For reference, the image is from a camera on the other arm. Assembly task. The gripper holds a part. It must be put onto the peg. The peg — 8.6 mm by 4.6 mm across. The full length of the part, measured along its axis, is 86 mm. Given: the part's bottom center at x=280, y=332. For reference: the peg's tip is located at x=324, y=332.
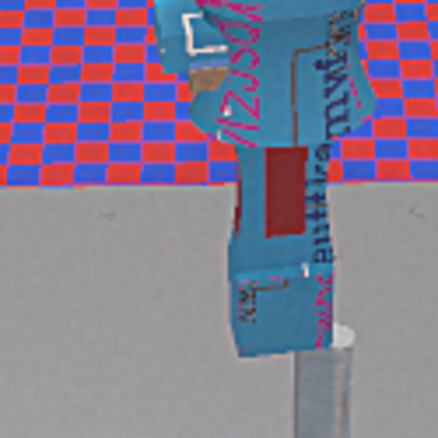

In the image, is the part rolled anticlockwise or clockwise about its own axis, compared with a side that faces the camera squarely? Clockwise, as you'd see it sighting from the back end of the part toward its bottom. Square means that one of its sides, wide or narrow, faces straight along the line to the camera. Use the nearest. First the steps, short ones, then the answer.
Across its bottom, its midline runs from x=233, y=338 to x=326, y=327
Square to the camera, that would run from x=232, y=332 to x=327, y=333
So it's rolled about 11° anticlockwise
Final answer: Anticlockwise
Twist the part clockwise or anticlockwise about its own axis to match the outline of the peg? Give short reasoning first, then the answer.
Across its bottom, its midline runs from x=233, y=338 to x=326, y=327
Matched to the peg, that would run from x=236, y=320 to x=324, y=345
So it's rolled about 32° anticlockwise
Final answer: Clockwise
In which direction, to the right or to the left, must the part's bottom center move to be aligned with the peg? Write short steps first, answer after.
Bottom at x=280, y=332, peg at x=324, y=332
Gap along the axis ≈ 2.4 mm
Pushed straight on, it lands at x=279, y=345
Its miss has a component of 44.2 px to the left
Scale that way ≈ 7.39 px/mm
Offset = 44.2 / 7.39 = 6.0 mm
Final answer: Right
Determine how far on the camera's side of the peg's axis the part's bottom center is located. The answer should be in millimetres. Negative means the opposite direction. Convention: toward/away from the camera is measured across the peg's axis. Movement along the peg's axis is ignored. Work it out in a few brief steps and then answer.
Bottom at x=280, y=332, peg at x=324, y=332
Gap along the axis ≈ 2.4 mm
Pushed straight on, it lands at x=279, y=345
Its miss has a component of 13.5 px nearer to the camera
Scale that way ≈ 5.06 px/mm
Offset = 13.5 / 5.06 = 2.7 mm
Final answer: 2.7
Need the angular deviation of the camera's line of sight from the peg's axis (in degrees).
47
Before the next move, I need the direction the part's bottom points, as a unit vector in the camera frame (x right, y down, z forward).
[0.03, 0.69, 0.72]
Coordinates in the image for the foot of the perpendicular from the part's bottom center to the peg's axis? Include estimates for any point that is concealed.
x=324, y=319
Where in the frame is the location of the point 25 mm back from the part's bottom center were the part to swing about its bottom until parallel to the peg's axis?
x=281, y=187
